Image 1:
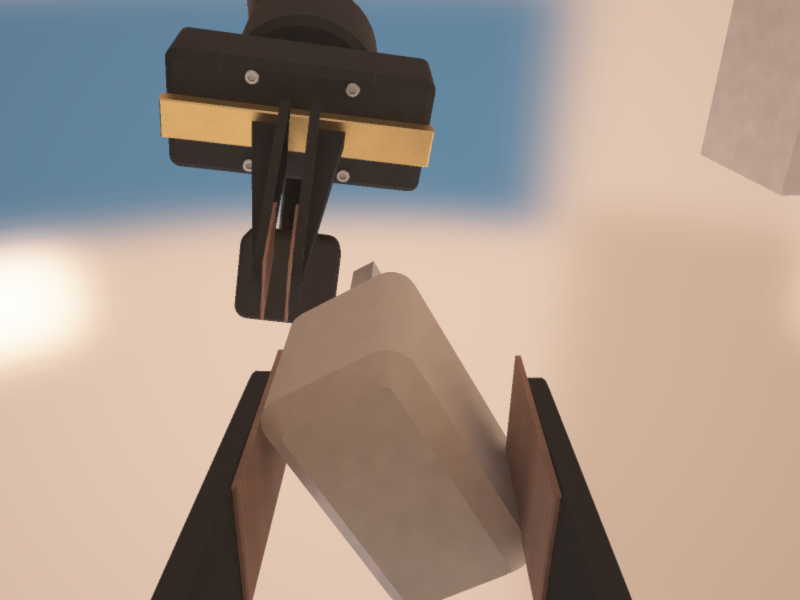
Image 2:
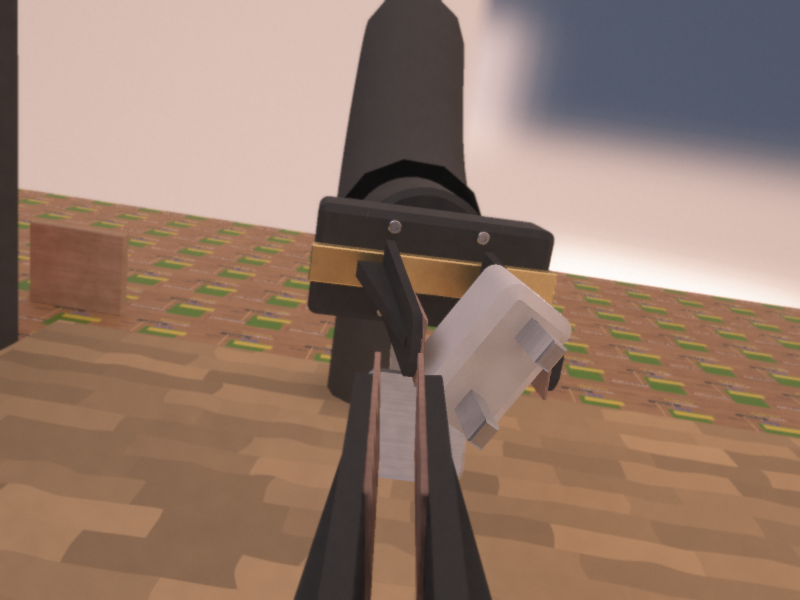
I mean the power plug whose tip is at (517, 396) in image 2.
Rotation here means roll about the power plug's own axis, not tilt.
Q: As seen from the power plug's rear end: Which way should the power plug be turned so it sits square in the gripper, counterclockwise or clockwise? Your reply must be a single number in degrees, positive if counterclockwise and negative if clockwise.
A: -30.5

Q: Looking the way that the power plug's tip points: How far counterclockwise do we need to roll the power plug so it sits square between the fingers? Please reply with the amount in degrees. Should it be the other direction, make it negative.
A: -30.5

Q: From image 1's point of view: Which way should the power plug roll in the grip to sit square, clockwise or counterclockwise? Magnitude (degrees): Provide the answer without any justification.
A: Clockwise, 30.5°
